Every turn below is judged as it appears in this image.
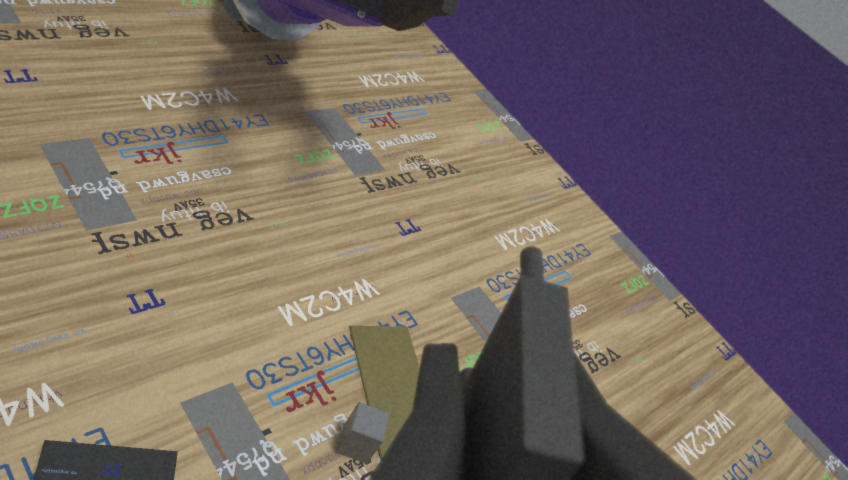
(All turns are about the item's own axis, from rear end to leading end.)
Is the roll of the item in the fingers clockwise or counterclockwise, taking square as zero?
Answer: clockwise
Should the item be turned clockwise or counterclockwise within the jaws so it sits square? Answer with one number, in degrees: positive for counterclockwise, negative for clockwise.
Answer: +18
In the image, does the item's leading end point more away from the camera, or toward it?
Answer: away
